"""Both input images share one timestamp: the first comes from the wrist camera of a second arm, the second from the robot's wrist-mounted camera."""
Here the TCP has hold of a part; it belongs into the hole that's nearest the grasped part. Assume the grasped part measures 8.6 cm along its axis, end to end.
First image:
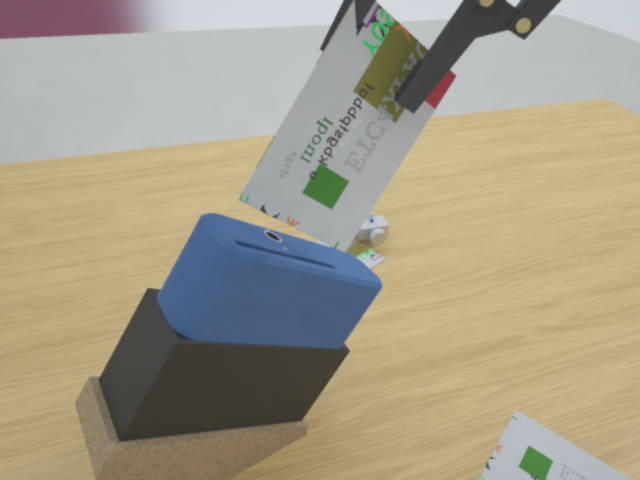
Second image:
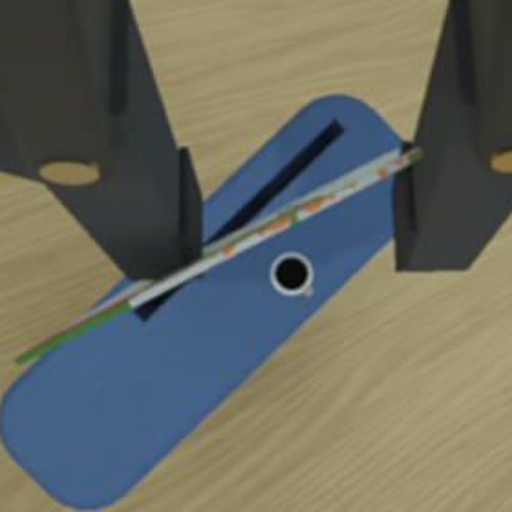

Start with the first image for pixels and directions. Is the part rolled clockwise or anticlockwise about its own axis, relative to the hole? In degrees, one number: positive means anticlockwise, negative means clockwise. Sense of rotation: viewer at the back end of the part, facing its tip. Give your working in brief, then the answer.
Across its tip, its midline runs from [240, 201] to [341, 251]
Matched to the hole, that would run from [248, 208] to [333, 243]
So it's rolled about 16° clockwise
Final answer: -16
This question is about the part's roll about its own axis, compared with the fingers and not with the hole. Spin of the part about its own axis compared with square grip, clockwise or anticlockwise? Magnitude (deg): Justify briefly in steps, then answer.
Across its tip, its midline runs from [240, 201] to [341, 251]
Square in the fingers, that would run from [239, 195] to [348, 260]
So it's rolled about 26° anticlockwise
Final answer: 26° anticlockwise
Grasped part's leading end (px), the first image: [294, 228]
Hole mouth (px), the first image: [290, 255]
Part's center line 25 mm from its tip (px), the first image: [327, 174]
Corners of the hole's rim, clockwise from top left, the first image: [234, 239], [332, 264], [336, 268], [238, 244]
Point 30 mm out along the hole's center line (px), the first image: [329, 193]
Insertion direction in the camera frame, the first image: [-0.52, 0.82, 0.24]
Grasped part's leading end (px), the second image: [261, 221]
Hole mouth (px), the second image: [239, 219]
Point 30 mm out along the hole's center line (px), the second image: [234, 207]
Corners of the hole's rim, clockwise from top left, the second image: [132, 311], [335, 118], [345, 129], [143, 322]
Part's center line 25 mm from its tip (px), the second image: [259, 225]
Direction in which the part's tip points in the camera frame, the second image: [-0.06, -0.10, 0.99]
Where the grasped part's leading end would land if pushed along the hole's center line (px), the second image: [261, 224]
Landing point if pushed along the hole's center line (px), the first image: [281, 249]
